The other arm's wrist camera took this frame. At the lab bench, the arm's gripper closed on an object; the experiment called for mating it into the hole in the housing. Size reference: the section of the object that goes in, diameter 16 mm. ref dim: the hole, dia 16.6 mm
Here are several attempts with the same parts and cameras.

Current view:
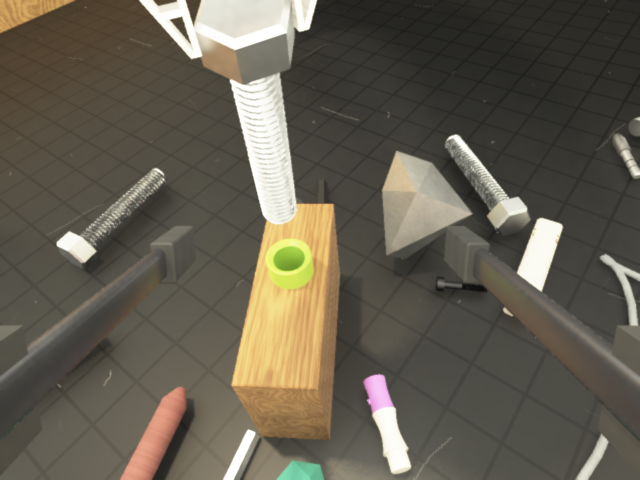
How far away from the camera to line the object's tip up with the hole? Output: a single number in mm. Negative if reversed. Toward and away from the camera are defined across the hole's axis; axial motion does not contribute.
-5
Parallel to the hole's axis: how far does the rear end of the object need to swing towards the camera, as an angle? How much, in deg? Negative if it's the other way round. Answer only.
-12.7

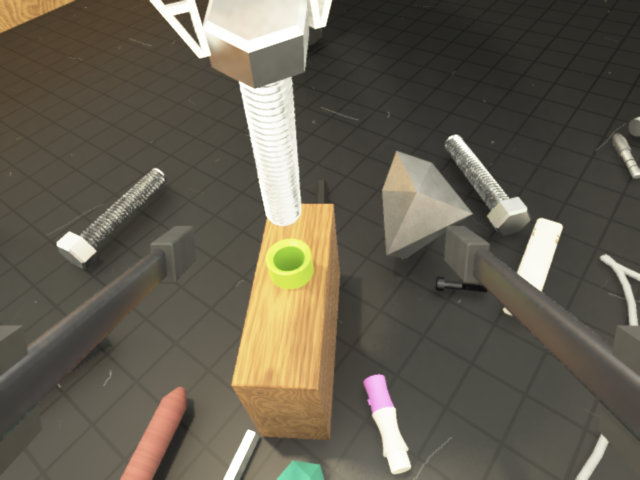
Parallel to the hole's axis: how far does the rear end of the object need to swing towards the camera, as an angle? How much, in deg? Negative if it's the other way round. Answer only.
-14.9

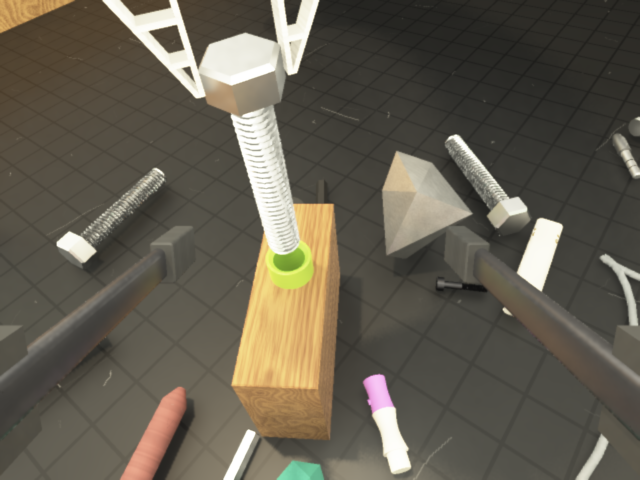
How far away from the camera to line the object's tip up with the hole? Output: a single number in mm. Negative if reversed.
-4
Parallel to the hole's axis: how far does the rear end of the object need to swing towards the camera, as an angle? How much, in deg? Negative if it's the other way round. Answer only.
-3.8

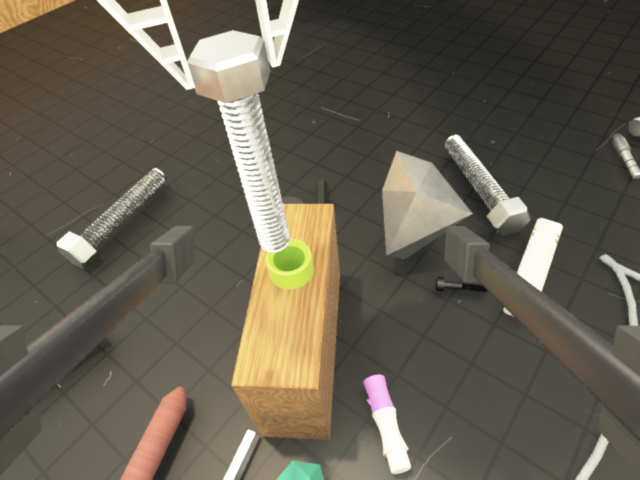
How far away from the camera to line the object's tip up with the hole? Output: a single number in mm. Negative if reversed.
-9
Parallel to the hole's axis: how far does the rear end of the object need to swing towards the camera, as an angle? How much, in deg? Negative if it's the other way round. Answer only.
1.7

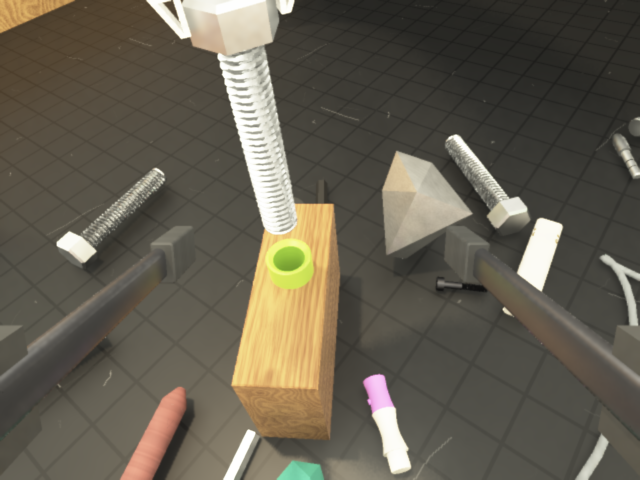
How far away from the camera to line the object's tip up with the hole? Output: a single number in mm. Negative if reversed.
0
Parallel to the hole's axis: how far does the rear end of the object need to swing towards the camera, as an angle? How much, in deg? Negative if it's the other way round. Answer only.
0.0

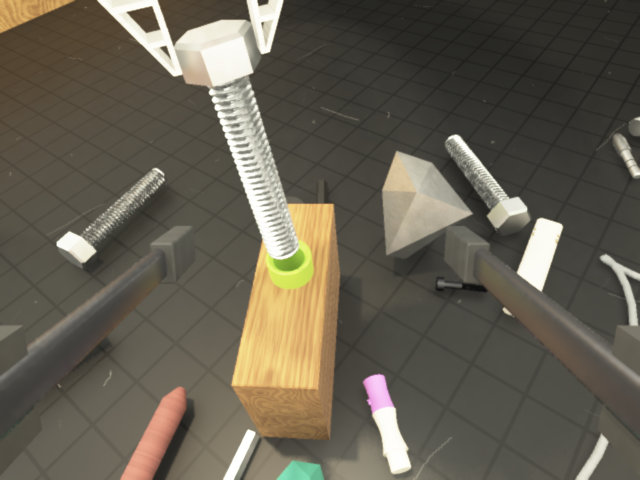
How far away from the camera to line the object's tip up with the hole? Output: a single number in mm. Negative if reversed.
2
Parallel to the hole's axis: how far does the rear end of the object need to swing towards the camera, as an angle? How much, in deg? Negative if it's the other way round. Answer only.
9.4

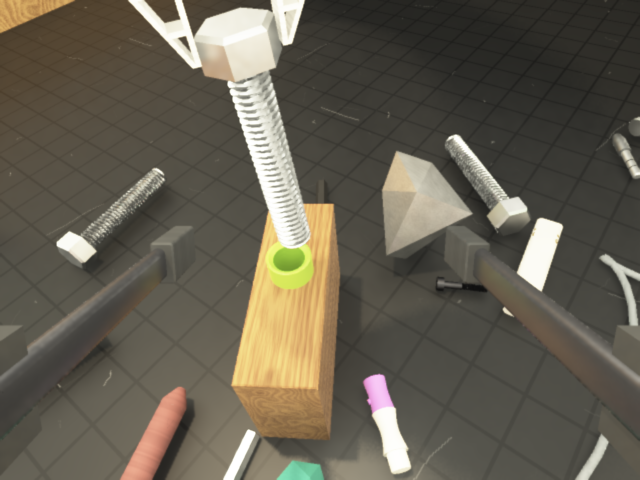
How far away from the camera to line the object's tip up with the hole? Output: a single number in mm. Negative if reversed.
-1
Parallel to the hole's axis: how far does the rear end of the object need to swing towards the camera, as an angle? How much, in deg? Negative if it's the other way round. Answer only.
4.1

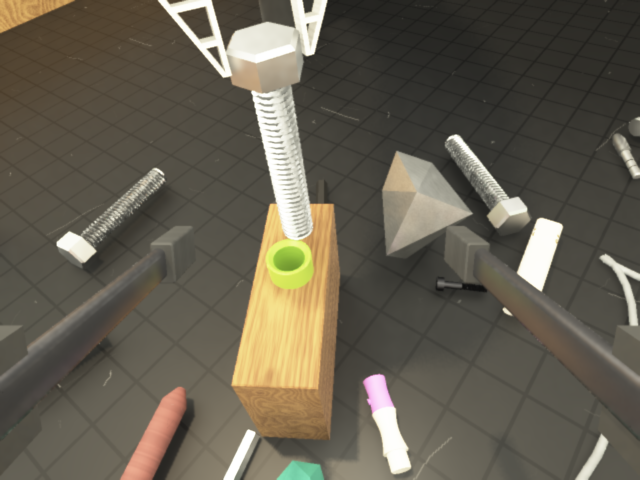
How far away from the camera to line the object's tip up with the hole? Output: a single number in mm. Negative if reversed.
-15
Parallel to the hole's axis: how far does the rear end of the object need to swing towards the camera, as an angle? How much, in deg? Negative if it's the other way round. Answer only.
0.0
